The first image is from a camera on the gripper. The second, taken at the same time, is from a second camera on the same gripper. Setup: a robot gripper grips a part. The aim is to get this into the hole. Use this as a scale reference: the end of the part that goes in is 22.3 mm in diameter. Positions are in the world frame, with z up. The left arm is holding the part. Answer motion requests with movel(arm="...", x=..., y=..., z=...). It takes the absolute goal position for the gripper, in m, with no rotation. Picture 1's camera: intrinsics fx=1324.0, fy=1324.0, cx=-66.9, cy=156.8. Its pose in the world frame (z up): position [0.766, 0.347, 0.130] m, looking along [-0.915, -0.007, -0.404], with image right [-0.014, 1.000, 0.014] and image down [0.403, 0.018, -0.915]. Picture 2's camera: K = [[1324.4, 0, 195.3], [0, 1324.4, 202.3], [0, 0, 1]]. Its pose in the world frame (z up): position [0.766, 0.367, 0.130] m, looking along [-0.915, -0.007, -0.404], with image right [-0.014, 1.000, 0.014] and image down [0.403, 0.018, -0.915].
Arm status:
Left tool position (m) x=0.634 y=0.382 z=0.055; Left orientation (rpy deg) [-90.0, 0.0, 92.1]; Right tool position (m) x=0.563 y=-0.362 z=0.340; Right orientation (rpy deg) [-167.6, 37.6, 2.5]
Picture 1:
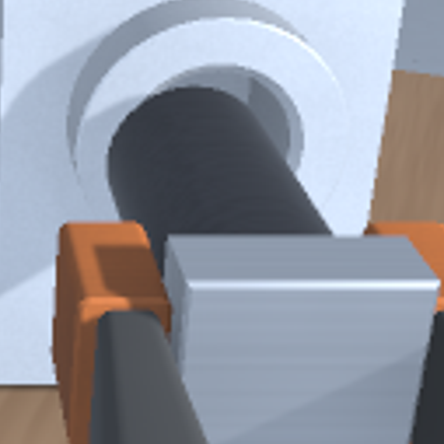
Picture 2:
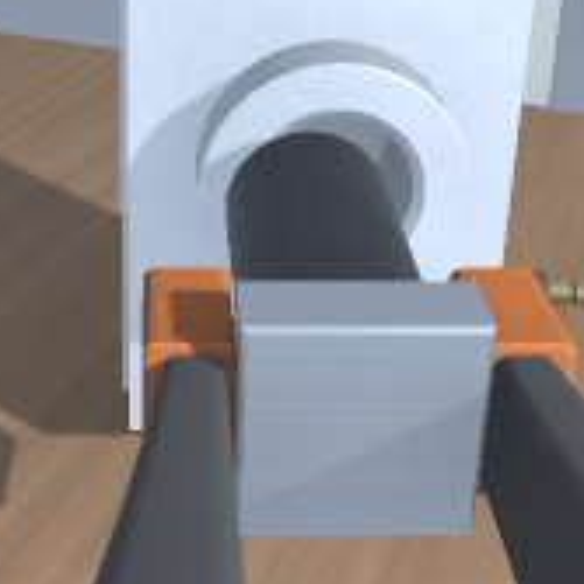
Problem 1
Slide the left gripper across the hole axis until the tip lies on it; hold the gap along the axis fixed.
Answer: movel(arm="left", x=0.634, y=0.386, z=0.055)
